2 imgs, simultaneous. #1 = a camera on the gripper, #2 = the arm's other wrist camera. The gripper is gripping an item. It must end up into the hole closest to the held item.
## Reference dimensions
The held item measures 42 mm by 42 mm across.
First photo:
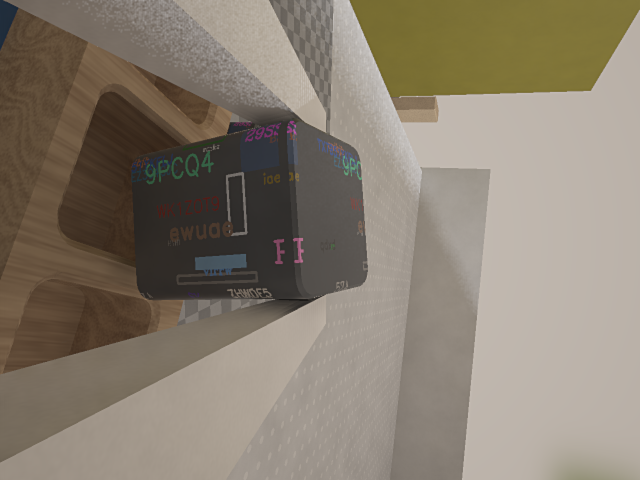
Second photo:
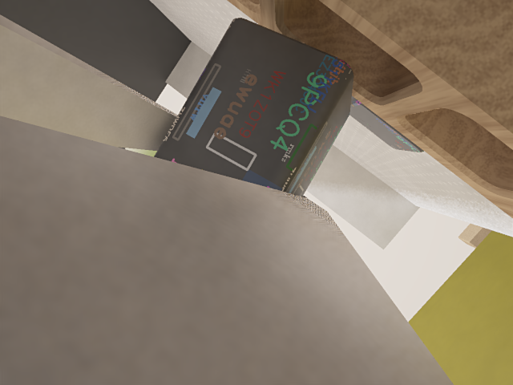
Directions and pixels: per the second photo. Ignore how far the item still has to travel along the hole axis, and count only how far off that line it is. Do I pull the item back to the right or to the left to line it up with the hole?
right
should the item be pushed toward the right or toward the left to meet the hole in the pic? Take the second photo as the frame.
toward the right
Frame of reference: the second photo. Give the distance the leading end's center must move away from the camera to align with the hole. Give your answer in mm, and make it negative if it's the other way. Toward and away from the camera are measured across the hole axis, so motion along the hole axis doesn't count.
-15.0
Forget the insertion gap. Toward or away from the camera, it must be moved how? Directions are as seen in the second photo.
Toward the camera
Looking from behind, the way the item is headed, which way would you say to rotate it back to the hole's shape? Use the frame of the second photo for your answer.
Clockwise.
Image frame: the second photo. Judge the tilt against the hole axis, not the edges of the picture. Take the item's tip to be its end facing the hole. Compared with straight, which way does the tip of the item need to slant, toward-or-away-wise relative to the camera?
Toward the camera
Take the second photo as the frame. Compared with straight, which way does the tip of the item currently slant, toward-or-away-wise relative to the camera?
Away from the camera
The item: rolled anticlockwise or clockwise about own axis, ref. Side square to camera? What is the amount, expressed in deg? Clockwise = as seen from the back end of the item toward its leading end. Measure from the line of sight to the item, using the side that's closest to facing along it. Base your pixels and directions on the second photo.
20 deg anticlockwise
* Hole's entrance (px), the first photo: (142, 187)
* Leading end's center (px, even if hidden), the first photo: (187, 228)
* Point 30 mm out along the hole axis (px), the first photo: (228, 192)
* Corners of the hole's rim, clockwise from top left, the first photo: (109, 81), (200, 156), (168, 272), (57, 233)
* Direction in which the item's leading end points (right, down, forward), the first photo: [-0.88, 0.07, 0.46]
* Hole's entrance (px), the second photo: (337, 52)
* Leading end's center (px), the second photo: (297, 70)
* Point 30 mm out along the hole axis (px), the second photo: (277, 134)
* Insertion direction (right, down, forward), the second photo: [0.59, -0.79, -0.16]
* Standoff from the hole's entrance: 8.3 mm
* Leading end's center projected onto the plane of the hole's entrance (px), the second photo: (312, 50)
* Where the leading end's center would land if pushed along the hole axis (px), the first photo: (166, 226)
